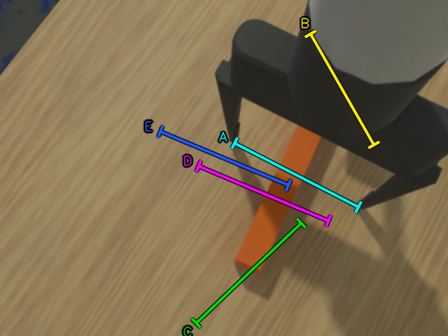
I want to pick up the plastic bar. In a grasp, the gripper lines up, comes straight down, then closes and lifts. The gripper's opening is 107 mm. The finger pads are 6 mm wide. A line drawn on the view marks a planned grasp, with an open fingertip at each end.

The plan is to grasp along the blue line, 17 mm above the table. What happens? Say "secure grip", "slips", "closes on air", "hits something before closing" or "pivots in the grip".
hits something before closing
